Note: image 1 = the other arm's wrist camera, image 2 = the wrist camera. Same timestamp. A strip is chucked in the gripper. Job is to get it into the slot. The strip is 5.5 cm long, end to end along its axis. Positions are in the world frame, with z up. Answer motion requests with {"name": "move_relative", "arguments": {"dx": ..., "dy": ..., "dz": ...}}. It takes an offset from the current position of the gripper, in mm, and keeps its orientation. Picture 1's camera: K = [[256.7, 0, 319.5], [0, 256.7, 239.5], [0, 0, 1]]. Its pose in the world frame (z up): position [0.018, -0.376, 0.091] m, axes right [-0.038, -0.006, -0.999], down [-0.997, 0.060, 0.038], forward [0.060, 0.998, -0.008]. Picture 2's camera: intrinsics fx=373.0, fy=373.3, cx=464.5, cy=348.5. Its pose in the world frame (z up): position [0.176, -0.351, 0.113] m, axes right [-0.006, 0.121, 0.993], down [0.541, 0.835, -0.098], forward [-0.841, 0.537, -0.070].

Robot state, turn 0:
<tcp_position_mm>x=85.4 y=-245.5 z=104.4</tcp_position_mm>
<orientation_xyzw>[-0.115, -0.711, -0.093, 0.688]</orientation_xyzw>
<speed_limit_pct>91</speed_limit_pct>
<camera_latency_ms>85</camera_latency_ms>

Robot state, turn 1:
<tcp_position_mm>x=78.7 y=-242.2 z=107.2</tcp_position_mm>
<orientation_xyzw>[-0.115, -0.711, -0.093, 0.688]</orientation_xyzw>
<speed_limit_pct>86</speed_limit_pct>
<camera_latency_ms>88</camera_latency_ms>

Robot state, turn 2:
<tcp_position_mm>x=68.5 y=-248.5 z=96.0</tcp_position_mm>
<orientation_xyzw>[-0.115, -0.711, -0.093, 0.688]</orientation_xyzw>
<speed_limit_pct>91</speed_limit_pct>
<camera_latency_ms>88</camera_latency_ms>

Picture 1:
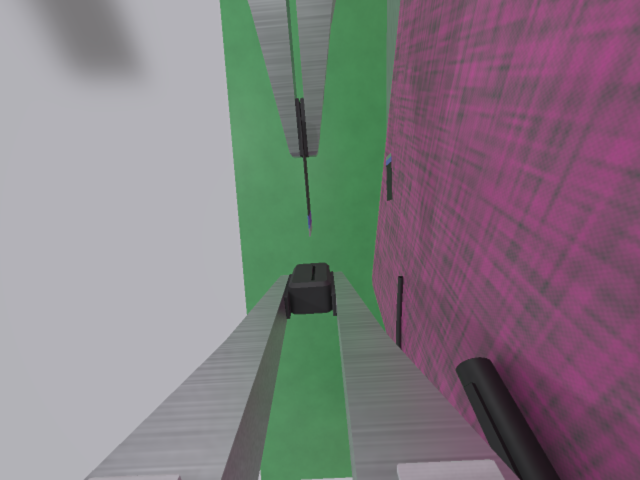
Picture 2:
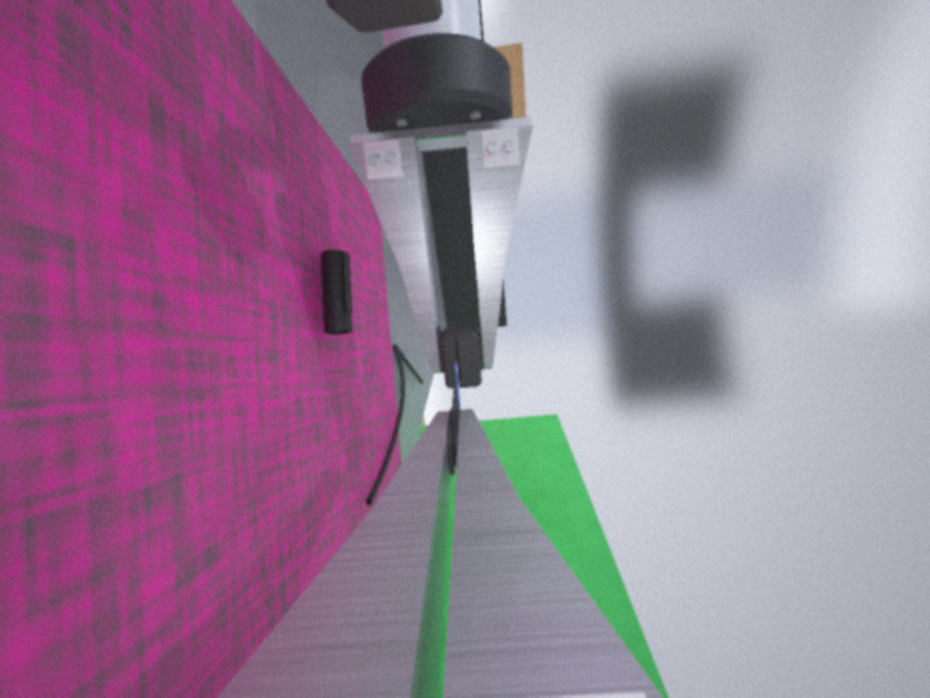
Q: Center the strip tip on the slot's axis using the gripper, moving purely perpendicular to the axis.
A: {"name": "move_relative", "arguments": {"dx": -1.6, "dy": -5.2, "dz": 0.1}}
